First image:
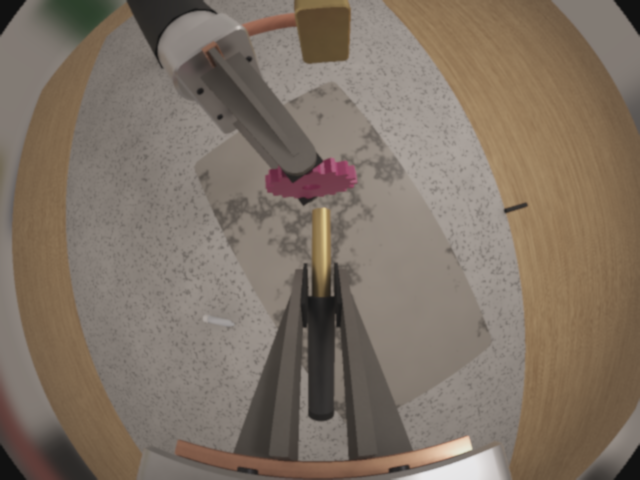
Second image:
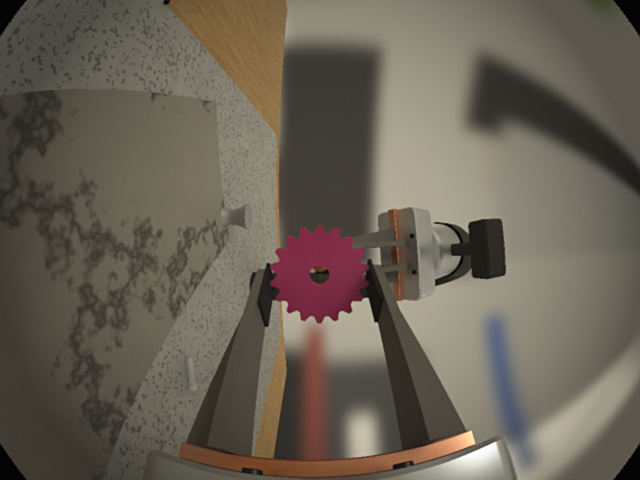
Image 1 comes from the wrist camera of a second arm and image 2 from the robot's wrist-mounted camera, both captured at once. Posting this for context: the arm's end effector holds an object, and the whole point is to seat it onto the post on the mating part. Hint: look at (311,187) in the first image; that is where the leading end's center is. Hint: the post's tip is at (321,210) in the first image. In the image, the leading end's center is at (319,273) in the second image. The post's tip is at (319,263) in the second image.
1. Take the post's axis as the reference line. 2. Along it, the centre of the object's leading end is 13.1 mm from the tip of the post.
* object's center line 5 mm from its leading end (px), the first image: (310,178)
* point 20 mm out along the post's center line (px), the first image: (321,176)
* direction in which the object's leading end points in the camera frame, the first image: [0.08, 0.99, -0.06]
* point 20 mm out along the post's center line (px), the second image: (314,264)
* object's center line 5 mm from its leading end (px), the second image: (319,275)
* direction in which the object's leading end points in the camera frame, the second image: [-0.01, -0.01, 1.00]
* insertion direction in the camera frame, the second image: [0.12, 0.07, 0.99]
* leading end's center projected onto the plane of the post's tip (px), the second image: (322,272)
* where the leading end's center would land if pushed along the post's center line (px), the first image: (311,210)

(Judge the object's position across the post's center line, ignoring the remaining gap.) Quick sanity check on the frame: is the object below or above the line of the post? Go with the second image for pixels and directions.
Below

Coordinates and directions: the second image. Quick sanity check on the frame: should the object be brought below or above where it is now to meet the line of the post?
Above

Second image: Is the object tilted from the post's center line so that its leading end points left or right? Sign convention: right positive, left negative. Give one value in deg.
-7

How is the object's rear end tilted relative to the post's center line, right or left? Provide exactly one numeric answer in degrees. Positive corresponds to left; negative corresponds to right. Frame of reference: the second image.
-7

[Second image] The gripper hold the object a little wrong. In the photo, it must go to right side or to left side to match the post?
Left side

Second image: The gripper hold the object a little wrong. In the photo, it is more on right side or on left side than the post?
Right side

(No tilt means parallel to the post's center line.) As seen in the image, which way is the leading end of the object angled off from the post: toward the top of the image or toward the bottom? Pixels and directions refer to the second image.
top

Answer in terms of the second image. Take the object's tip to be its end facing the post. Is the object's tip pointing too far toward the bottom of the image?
No
